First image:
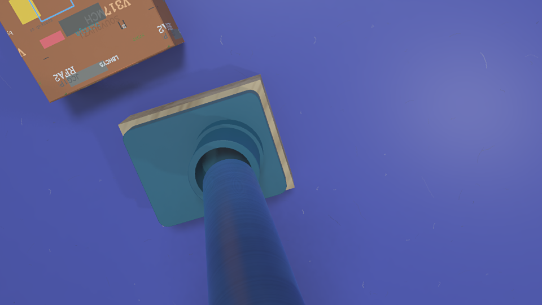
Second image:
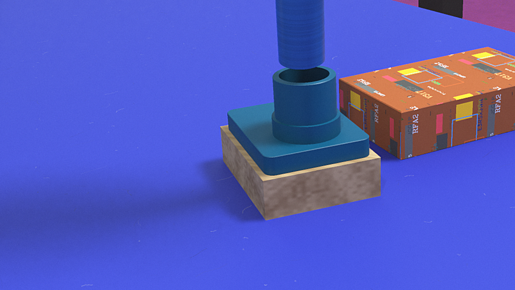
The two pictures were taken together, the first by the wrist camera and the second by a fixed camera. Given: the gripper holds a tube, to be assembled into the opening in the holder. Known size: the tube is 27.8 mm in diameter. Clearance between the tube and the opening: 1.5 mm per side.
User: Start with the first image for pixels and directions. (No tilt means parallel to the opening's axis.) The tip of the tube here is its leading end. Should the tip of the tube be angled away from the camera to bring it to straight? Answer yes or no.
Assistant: no
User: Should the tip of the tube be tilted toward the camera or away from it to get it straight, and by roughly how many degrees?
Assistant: Toward the camera, 2°
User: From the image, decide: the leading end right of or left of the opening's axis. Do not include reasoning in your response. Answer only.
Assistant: Right
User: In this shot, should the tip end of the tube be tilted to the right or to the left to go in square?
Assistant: It should be tilted to the right.
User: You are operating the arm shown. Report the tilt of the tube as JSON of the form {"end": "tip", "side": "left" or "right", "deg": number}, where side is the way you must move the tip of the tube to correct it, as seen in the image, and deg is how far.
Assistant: {"end": "tip", "side": "right", "deg": 8}
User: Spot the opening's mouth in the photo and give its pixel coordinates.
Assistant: [223, 174]
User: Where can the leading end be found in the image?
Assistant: [230, 184]
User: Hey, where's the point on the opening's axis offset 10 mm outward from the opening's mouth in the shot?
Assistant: [222, 181]
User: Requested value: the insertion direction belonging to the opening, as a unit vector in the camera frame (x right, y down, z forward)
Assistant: [-0.02, -0.31, 0.95]
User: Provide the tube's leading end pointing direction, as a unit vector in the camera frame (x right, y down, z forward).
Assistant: [-0.17, -0.31, 0.94]
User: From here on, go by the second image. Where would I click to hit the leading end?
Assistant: [301, 59]
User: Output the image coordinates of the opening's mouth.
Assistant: [304, 74]
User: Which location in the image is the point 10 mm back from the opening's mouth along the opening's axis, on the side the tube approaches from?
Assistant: [303, 58]
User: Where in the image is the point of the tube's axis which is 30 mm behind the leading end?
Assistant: [300, 11]
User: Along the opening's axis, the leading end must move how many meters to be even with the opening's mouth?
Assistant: 0.0111 m
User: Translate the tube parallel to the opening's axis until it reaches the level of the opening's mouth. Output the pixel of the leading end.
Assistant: [302, 76]
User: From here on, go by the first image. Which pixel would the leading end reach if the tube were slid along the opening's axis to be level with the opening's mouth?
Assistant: [231, 176]
